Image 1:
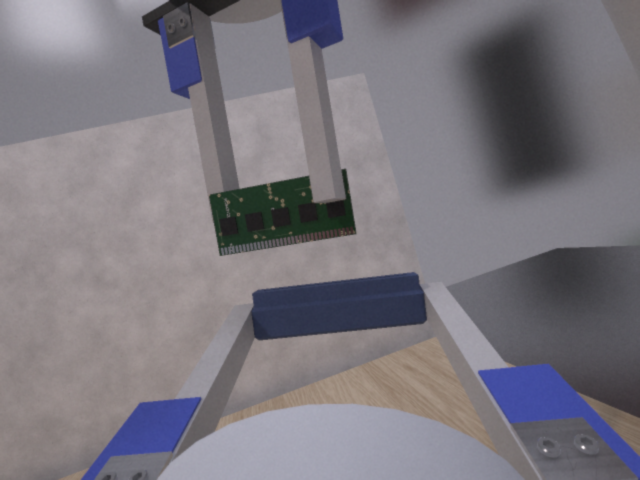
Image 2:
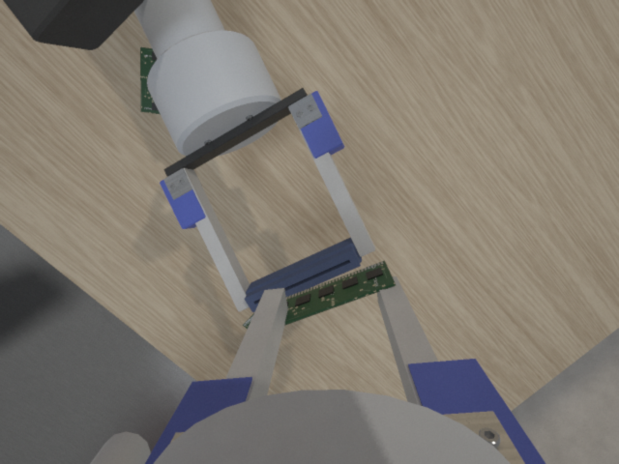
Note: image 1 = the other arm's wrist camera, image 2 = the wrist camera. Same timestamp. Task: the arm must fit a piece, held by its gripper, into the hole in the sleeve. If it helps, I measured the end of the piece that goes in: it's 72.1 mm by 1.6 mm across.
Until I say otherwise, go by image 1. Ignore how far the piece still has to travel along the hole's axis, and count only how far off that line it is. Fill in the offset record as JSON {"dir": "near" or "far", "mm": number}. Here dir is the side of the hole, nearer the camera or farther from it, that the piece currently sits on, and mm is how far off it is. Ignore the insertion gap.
{"dir": "far", "mm": 1}
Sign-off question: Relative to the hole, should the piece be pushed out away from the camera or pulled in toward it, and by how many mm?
In toward the camera, 1 mm
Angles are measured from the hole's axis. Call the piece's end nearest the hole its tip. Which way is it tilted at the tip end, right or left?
right
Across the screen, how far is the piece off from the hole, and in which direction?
22 mm to the left
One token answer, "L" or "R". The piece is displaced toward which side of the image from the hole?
L
